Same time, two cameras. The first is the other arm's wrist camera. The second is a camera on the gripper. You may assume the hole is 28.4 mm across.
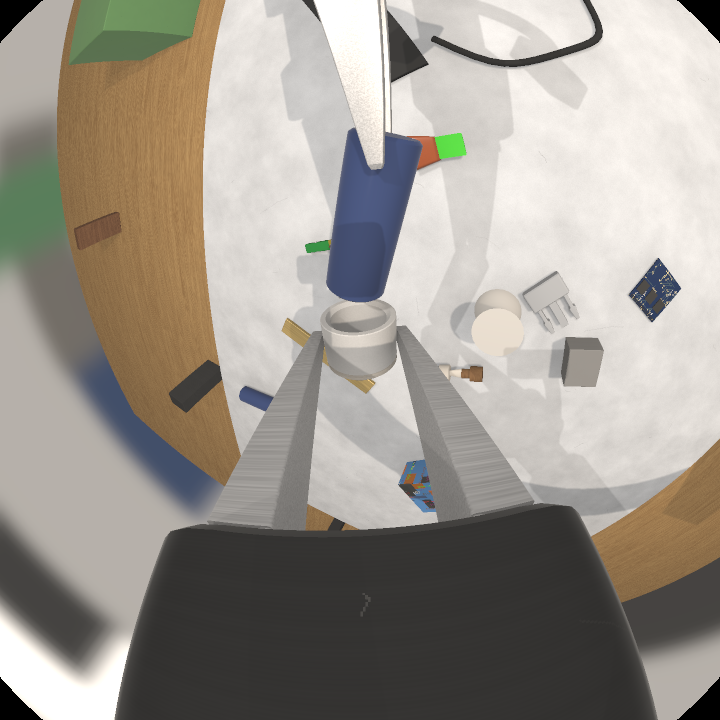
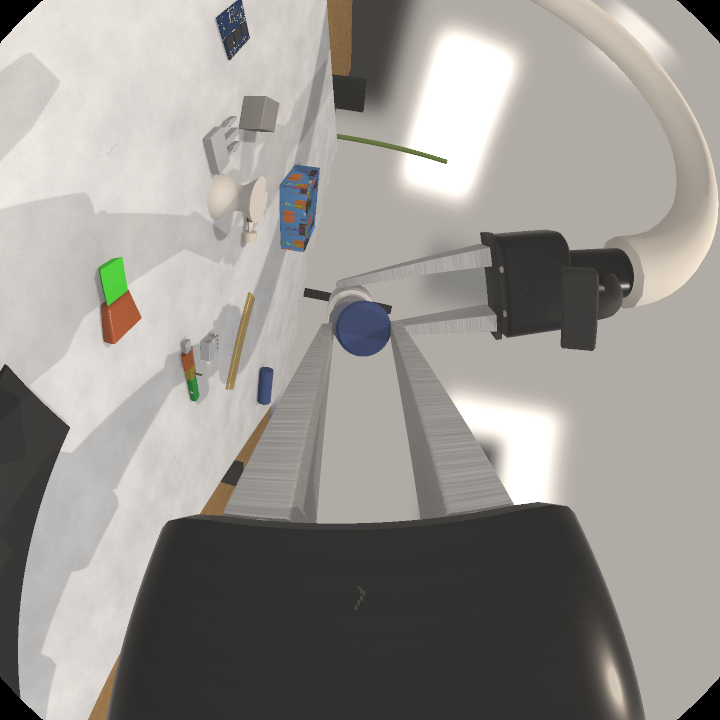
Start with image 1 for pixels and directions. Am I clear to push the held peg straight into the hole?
Not yet. Tilt the held peg's tail end 14° to the left and 11° away from the viewer, pivoting on its tip. Move the held peg 2.3 mm toward the viewer. Then push it straight in.
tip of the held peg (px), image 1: (355, 286)
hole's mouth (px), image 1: (357, 314)
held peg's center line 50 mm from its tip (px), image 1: (375, 186)
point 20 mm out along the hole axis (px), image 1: (354, 277)
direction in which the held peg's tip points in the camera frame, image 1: [-0.17, 0.66, 0.73]
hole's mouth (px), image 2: (350, 313)
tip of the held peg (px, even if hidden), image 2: (348, 320)
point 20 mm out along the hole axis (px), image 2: (351, 322)
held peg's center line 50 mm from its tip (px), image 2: (357, 325)
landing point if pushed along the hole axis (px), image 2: (348, 314)
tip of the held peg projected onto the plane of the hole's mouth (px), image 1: (357, 312)
